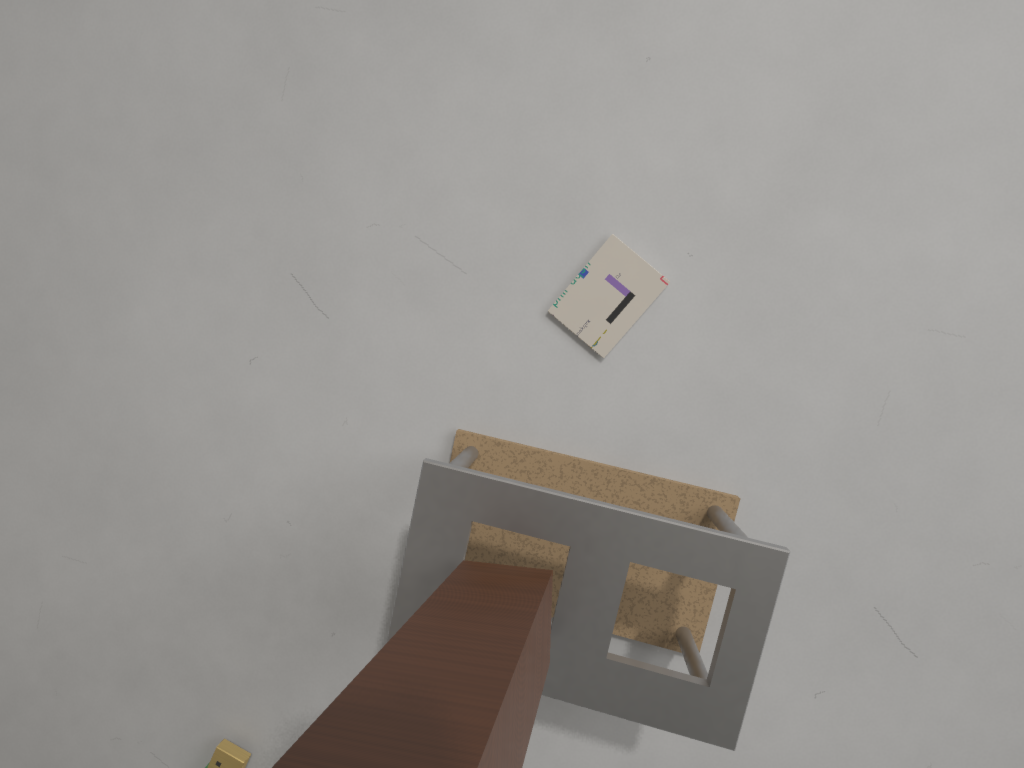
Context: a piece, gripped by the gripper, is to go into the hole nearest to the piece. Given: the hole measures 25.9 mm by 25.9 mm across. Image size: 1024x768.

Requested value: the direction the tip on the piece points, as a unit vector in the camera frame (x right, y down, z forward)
[0.21, 0.01, 0.98]
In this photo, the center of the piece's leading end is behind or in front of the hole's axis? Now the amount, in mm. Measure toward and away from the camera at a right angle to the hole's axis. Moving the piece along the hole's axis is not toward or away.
behind, 5.2 mm
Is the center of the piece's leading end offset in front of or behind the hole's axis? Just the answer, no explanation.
behind
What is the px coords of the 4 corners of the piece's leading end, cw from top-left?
(469, 563), (548, 572), (545, 655), (466, 644)
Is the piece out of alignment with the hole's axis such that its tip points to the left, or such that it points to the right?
right
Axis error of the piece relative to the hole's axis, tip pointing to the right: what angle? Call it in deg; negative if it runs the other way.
6
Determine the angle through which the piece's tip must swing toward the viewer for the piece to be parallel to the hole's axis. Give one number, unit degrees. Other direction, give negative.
3
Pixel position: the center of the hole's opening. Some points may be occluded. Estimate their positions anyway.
(509, 581)
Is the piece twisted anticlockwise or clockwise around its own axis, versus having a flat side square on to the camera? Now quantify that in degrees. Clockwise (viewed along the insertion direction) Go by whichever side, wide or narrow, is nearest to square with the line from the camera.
anticlockwise, 25 degrees
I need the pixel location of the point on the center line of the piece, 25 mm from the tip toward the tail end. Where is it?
(479, 660)
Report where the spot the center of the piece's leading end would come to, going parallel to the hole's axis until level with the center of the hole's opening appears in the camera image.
(508, 601)
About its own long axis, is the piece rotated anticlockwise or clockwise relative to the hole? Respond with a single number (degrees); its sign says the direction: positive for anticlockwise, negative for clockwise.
11
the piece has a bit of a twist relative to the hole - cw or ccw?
ccw
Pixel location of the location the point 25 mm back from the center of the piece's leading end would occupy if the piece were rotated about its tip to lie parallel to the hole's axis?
(490, 671)
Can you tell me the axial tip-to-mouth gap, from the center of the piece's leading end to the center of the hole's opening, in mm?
3.8 mm
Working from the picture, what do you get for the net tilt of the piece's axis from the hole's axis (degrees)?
7 degrees
